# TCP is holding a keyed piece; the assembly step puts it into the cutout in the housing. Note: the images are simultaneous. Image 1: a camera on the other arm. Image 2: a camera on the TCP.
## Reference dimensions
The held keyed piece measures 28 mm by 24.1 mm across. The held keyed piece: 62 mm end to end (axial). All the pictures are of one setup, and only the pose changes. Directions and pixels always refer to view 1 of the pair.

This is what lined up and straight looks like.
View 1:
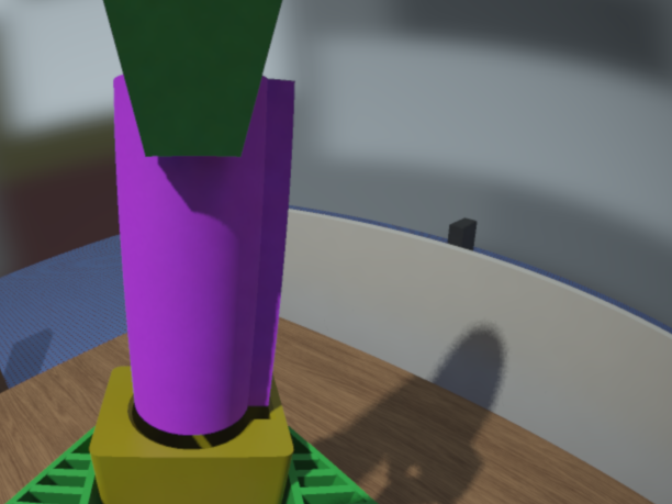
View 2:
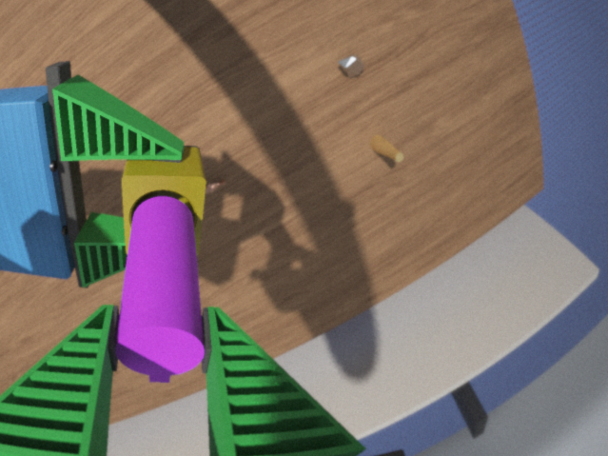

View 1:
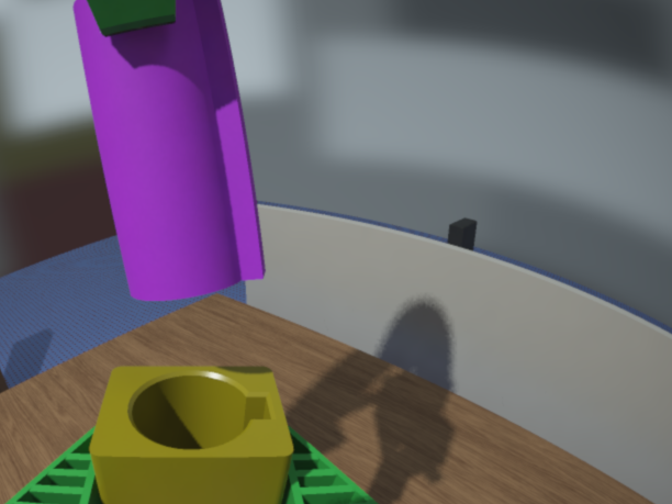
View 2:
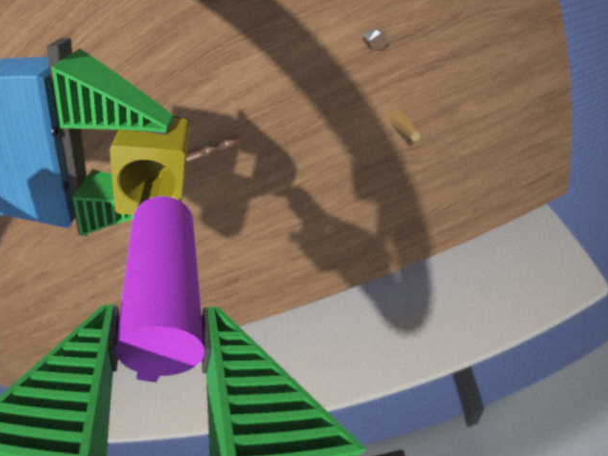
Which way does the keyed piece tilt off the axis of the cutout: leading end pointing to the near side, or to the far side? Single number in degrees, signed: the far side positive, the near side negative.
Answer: -6
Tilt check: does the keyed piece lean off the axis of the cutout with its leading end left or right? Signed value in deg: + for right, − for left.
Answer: 9
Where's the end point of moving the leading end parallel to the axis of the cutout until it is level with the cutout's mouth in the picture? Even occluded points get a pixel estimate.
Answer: (188, 378)

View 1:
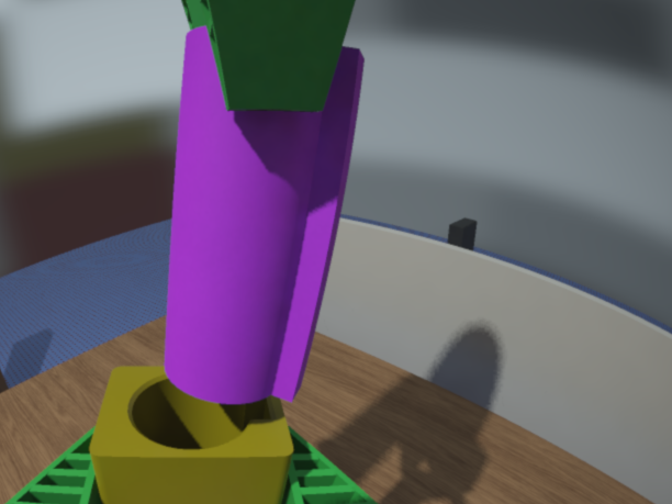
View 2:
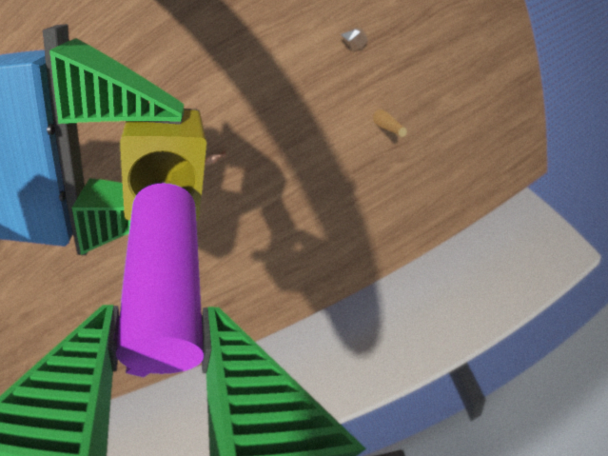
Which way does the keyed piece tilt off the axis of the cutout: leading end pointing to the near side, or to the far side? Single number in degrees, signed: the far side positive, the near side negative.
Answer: 0
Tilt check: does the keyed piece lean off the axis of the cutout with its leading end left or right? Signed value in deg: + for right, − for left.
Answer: -4
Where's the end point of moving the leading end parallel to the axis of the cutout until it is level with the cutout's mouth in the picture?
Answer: (221, 402)

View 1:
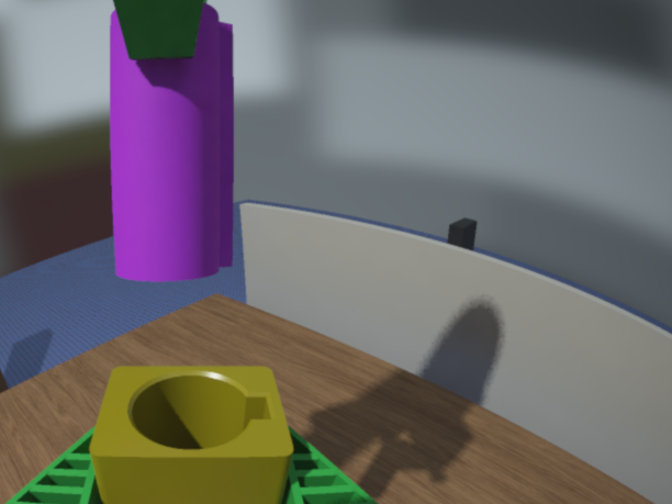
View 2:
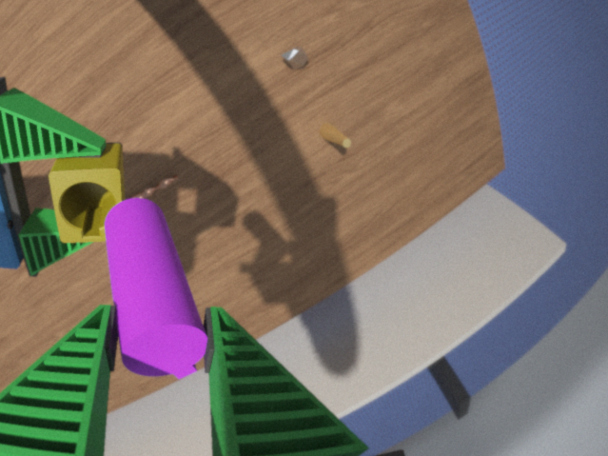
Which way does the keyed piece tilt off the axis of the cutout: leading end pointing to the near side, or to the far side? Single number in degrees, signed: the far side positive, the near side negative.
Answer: -8
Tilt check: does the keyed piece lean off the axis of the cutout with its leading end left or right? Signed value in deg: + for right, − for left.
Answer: 0
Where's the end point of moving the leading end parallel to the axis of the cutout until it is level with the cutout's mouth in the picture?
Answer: (170, 353)

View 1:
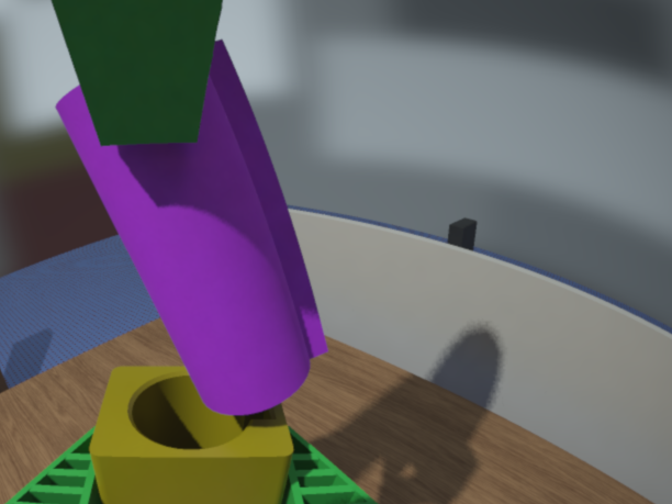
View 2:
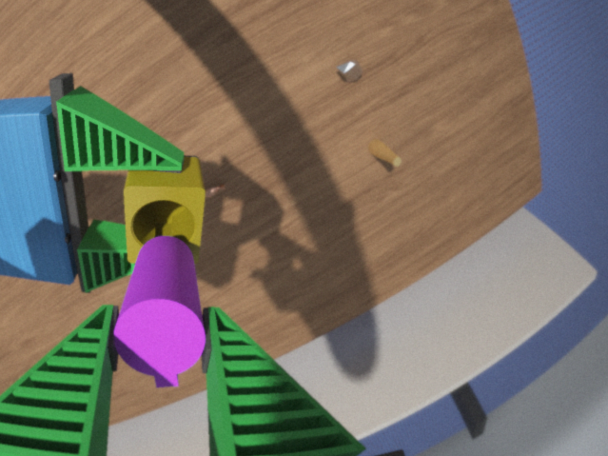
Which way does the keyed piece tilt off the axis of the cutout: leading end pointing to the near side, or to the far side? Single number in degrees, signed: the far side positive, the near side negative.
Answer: 3
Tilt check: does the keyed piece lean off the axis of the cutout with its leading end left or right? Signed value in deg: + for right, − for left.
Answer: 22
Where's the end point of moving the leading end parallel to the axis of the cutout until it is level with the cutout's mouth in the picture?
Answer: (250, 402)
